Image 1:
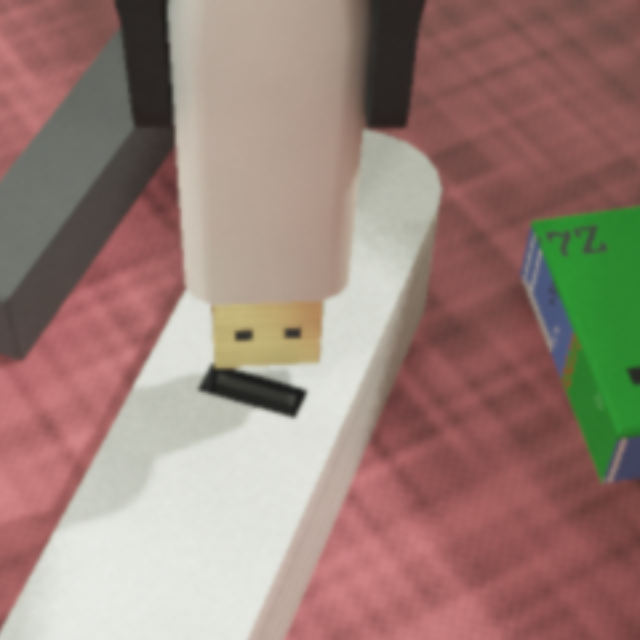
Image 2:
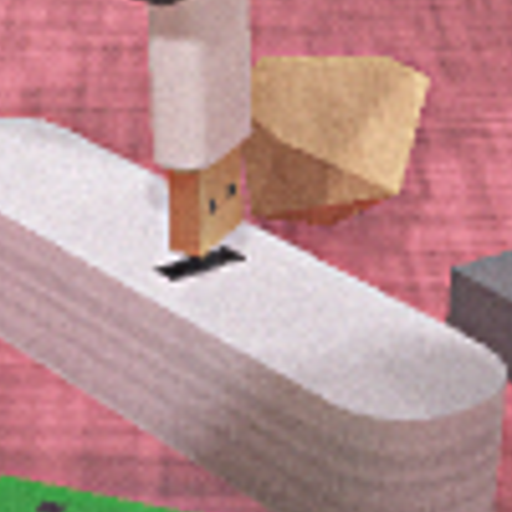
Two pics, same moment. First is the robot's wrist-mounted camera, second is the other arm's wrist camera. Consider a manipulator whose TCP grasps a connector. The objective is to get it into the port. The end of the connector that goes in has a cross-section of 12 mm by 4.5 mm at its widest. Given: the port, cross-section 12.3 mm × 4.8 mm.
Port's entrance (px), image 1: (253, 390)
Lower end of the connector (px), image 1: (266, 351)
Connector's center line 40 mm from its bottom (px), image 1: (270, 52)
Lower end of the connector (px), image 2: (206, 238)
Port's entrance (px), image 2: (200, 263)
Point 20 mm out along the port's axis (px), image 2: (206, 116)
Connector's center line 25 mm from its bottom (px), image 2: (200, 47)
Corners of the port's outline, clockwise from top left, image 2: (150, 269), (225, 245), (249, 258), (174, 282)
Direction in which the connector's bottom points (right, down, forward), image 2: [0.02, 0.93, 0.38]
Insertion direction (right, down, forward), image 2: [-0.06, 0.92, 0.40]
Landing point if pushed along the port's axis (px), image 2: (205, 271)
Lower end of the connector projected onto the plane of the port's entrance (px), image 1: (266, 379)
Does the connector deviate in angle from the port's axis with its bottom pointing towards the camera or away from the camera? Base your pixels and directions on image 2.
Towards
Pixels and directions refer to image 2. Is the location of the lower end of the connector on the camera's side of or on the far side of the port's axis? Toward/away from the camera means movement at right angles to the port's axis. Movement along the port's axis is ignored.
Camera's side
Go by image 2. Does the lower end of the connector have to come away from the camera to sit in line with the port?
Yes
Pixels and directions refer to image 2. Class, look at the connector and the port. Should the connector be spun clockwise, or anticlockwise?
clockwise
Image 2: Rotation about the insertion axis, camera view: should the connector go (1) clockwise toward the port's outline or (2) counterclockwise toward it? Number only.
1
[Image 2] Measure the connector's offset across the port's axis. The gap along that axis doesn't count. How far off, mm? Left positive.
-0.7 mm
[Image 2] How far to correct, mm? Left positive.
0.7 mm
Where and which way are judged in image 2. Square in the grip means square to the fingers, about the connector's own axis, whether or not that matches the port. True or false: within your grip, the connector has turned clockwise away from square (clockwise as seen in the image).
False
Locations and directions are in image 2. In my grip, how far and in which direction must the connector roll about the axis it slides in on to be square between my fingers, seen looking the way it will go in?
4.1° clockwise
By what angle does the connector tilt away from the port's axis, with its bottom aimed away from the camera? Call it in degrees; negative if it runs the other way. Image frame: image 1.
+4.3
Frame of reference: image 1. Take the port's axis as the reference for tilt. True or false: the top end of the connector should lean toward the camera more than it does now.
False
